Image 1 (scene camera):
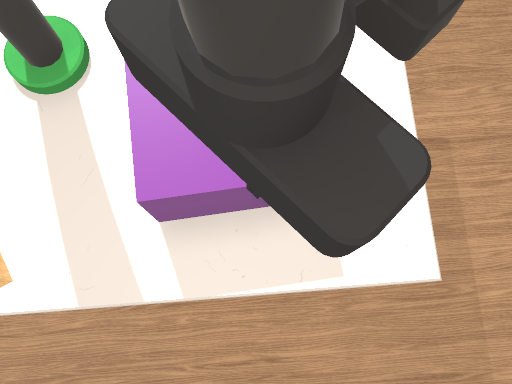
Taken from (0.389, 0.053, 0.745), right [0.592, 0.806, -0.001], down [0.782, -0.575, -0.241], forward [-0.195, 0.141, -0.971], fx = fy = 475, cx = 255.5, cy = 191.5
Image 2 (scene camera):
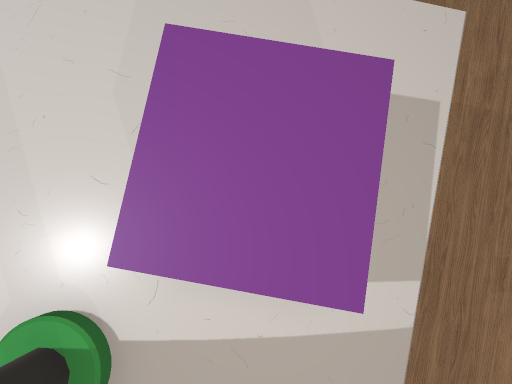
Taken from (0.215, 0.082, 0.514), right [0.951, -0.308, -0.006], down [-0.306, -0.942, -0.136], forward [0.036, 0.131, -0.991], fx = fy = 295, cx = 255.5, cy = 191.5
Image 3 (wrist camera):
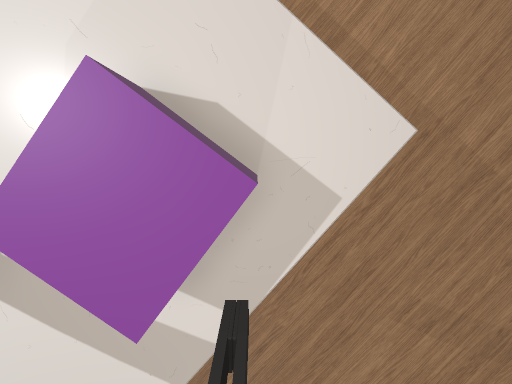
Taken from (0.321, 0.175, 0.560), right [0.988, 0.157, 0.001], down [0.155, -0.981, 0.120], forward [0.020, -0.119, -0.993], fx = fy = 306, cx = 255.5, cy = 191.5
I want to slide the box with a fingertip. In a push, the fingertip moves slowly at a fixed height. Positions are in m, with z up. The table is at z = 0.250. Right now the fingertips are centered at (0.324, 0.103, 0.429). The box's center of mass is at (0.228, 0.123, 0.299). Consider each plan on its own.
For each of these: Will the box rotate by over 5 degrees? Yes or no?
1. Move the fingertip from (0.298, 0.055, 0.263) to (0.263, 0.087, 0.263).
No
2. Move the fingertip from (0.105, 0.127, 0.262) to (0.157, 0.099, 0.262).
Yes
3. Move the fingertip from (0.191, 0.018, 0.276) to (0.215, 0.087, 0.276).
No
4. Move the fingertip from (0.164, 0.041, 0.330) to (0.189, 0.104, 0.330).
Yes
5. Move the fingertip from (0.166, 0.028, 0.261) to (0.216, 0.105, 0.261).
No
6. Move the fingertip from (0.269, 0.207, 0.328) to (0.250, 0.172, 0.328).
No
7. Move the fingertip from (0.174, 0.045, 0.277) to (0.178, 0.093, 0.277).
Yes
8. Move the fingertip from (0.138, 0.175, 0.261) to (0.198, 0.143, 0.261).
No
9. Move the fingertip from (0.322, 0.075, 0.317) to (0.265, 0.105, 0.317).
No
